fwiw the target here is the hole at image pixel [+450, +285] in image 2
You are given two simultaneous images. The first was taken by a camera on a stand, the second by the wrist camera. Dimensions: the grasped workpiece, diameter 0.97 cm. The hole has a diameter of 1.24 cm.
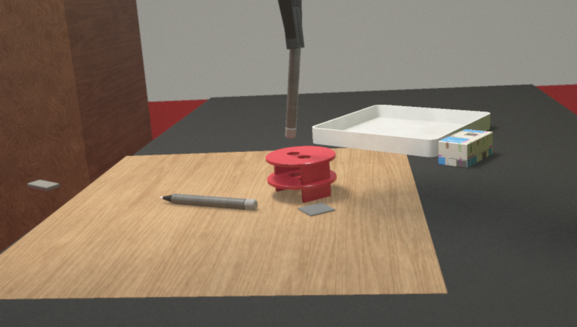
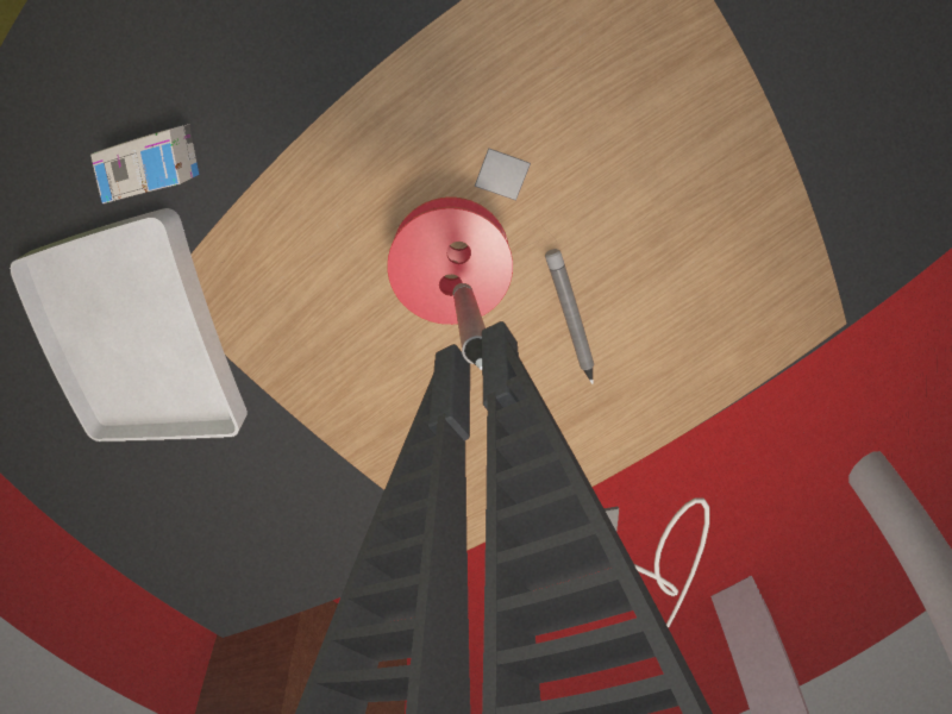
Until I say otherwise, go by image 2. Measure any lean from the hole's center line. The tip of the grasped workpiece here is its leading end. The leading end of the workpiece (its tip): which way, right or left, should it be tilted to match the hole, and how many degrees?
Right, 3°

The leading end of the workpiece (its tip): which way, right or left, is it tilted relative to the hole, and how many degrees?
Left, 3°

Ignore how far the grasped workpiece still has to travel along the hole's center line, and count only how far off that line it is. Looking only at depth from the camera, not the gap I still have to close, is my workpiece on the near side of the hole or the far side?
It's on the near side.

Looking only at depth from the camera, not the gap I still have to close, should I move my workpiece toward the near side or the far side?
Toward the far side.

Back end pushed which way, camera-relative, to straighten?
Away from the camera.

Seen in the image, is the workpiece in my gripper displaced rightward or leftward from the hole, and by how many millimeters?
Rightward, 6 mm

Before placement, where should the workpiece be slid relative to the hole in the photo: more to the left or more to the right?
It should be slid more to the left.
